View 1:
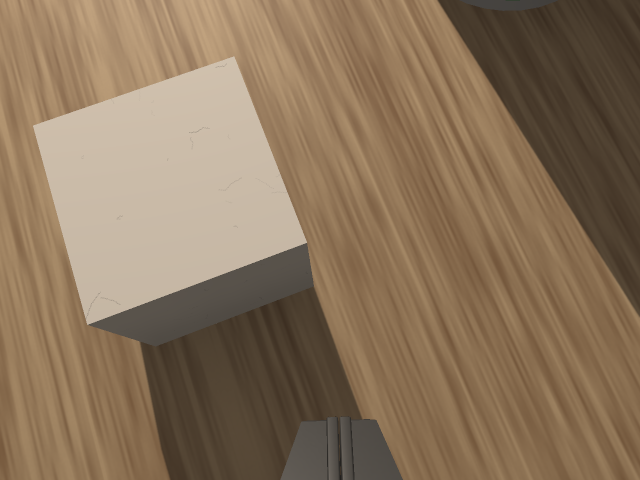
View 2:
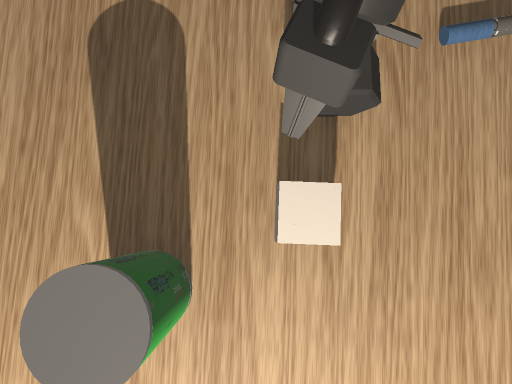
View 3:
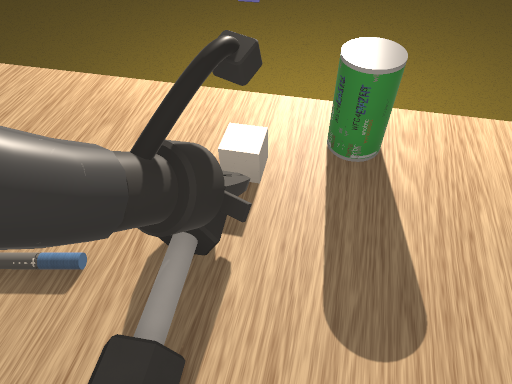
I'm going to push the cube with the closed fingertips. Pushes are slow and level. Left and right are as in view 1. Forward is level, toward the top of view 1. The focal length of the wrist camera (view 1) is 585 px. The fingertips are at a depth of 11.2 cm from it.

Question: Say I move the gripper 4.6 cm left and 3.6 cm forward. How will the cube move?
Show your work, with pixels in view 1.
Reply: The push goes from (339, 438) to (117, 256).
In view 1, it goes mostly left.
The center of mass is at (191, 215). Projected to the push's height, it's at (171, 189).
The push's line passes below the center of mass.
Pushing left, below the center of mass, turns it clockwise.
Answer: It slides, and turns clockwise by about 30° (seen from above).

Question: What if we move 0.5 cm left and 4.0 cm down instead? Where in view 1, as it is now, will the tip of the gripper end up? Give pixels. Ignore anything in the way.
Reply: (317, 428)

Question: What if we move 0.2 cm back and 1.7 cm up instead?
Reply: (340, 457)

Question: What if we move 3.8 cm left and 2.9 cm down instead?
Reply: (180, 430)
